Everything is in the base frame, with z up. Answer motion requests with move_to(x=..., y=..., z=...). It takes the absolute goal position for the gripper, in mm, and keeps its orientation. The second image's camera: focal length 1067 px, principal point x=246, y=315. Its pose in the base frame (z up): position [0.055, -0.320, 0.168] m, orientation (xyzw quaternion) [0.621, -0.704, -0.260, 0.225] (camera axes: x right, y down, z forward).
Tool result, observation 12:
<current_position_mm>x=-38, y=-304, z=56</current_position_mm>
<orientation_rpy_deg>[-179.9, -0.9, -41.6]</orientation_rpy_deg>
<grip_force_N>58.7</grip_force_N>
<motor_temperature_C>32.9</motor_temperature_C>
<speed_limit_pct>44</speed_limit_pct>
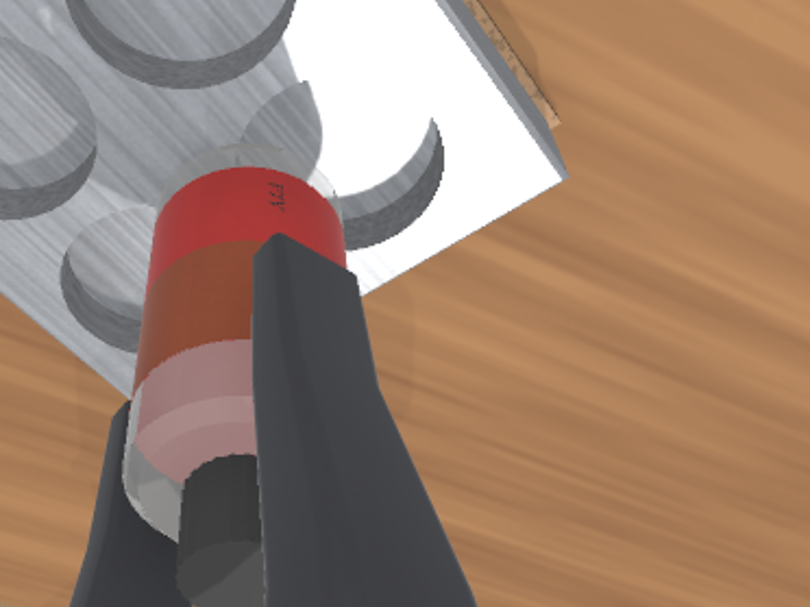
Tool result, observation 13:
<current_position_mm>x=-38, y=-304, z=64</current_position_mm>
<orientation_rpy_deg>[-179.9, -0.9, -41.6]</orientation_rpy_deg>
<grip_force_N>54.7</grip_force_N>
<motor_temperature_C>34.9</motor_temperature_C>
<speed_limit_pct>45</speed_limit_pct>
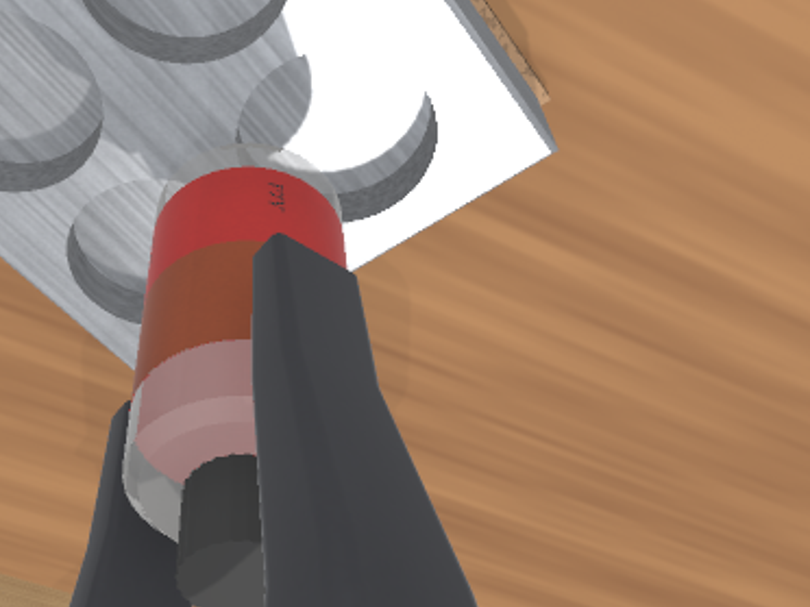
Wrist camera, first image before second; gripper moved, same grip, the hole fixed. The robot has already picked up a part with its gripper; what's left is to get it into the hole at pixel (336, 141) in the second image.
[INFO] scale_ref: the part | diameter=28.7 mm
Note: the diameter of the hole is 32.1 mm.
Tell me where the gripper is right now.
x=-38, y=-304, z=64
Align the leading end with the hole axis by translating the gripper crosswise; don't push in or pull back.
move_to(x=-33, y=-319, z=64)
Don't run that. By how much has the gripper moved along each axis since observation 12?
x=0, y=0, z=8
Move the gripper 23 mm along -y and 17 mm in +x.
move_to(x=-21, y=-327, z=64)
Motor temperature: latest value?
34.9 C
